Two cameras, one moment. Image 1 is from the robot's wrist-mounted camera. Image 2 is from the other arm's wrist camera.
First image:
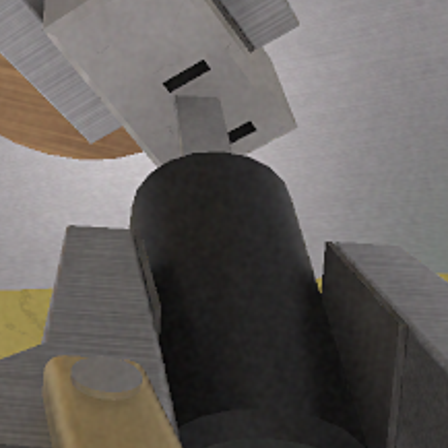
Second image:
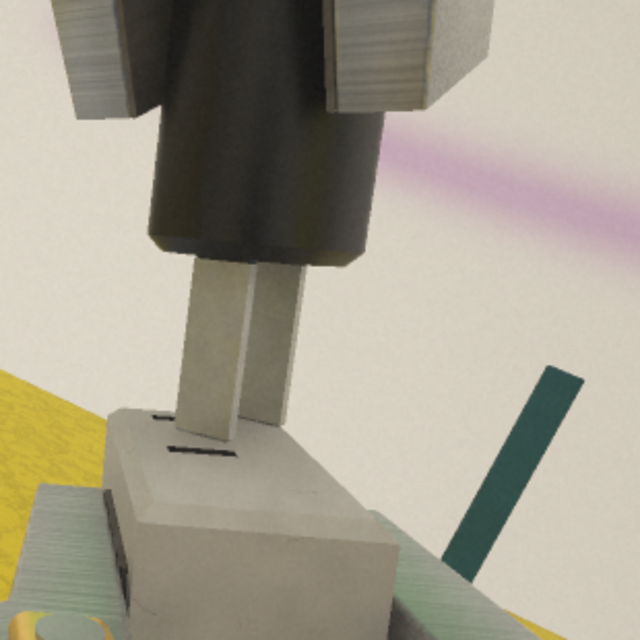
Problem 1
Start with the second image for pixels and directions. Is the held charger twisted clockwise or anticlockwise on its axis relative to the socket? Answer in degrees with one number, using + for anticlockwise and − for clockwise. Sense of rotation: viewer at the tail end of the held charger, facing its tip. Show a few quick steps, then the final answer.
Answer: Across its tip, its midline runs from [205, 421] to [257, 435]
Matched to the socket, that would run from [202, 425] to [259, 431]
So it's rolled about 39° clockwise
Final answer: -39
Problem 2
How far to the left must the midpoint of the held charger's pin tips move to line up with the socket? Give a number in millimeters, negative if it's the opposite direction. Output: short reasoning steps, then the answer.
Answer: Tip at [231, 428], socket at [191, 434]
Gap along the axis ≈ 0.4 mm
Pushed straight in, it lands at [230, 431]
Its miss has a component of 39.1 px to the right
Scale that way ≈ 9.43 px/mm
Offset = 39.1 / 9.43 = 4.1 mm
Final answer: 4.1
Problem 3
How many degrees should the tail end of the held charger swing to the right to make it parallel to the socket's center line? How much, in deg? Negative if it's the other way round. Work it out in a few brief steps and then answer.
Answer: Tip at [231, 428]
30 mm back along its center line: [266, 155]
If it were straight, that would be at [260, 154]
The difference has a component of 6.6 px to the right
At about 9.89 px/mm, that's 6.6 / 9.89 = 0.7 mm
Its tail end leans asin(0.7 / 30) = 1° that way, so its tip points to the left
Final answer: -1
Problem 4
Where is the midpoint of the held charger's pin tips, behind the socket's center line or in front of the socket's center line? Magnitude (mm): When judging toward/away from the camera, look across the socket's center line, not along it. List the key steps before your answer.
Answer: The second image: tip at [231, 428], socket at [191, 434]
The first image: tip at [190, 134], socket at [210, 106]
Let g be the gap along the axis, d the offset away from the second image's camera, and s the offset to the right in the second image
s ≈ 4.1 mm
In the second image it looks 1.2 mm out along the axis: 0.97 g + 0.25 d - 0.01 s = 1.2
In the first image it looks 3.4 mm out along the axis: 0.56 g + 0.82 d + 0.12 s = 3.4
Solving: g = 0.4 mm, d = 3.2 mm
Final answer: behind, 3.2 mm
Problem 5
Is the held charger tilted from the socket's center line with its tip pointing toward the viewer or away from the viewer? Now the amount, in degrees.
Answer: toward, 1°
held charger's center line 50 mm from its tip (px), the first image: [242, 441]
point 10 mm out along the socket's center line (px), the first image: [219, 147]
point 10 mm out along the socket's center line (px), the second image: [200, 344]
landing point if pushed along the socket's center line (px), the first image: [190, 133]
